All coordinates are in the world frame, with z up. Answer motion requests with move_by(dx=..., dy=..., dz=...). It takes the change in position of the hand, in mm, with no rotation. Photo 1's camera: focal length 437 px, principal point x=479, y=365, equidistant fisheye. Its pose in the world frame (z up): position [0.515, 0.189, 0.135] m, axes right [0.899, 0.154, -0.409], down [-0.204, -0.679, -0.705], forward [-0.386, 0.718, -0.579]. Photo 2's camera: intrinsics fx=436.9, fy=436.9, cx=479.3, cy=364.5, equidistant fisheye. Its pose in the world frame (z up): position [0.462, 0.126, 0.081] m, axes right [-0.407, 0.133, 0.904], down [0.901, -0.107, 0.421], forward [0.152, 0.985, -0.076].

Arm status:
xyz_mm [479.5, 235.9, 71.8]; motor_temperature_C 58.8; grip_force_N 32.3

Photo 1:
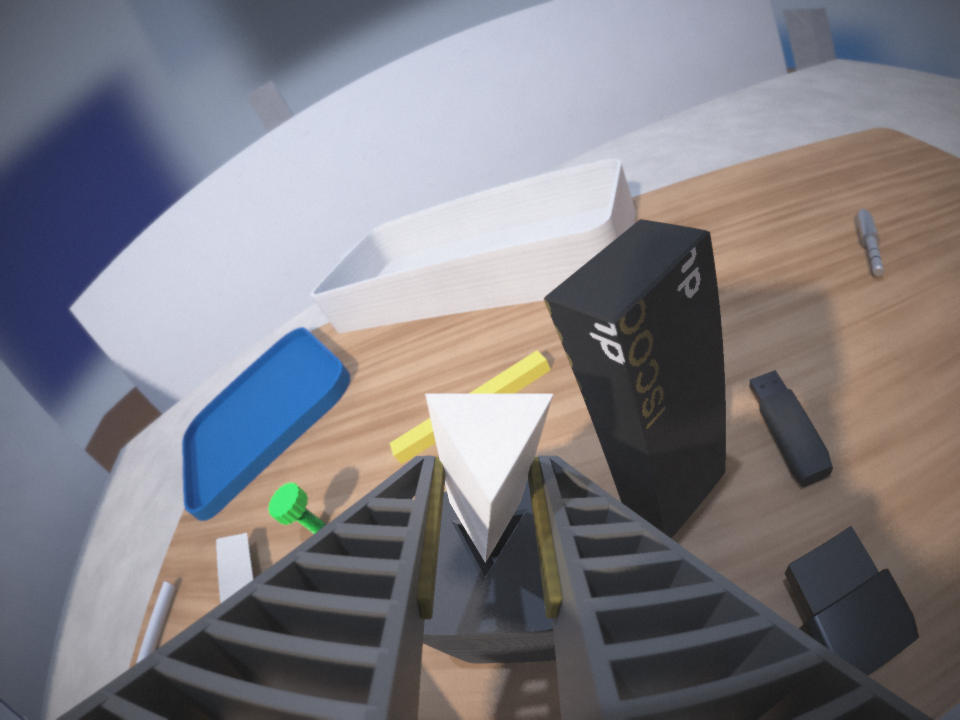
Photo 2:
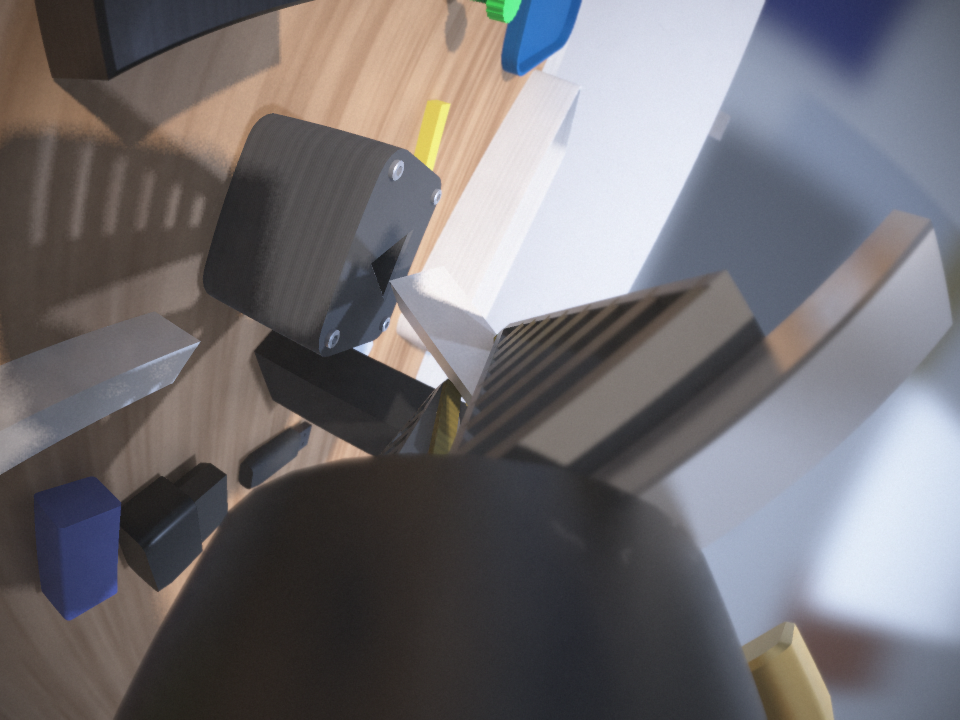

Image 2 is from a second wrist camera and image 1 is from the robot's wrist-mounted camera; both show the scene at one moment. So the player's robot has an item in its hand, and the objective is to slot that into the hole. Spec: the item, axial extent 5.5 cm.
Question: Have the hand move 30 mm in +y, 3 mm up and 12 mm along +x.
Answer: move_by(dx=12.0, dy=30.0, dz=3.0)
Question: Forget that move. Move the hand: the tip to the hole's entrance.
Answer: move_by(dx=-3.0, dy=-0.2, dz=-7.6)
